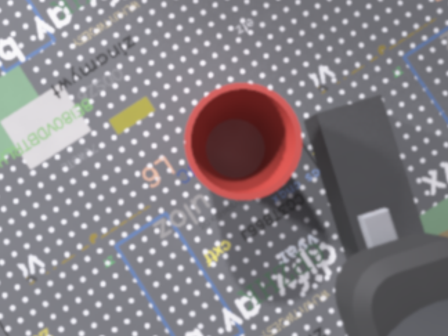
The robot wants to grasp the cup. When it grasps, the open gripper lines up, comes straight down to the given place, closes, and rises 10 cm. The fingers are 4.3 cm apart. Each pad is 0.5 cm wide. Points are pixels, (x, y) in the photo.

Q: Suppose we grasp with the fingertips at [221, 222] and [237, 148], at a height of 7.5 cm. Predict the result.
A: It's held firmly, and lifts cleanly.
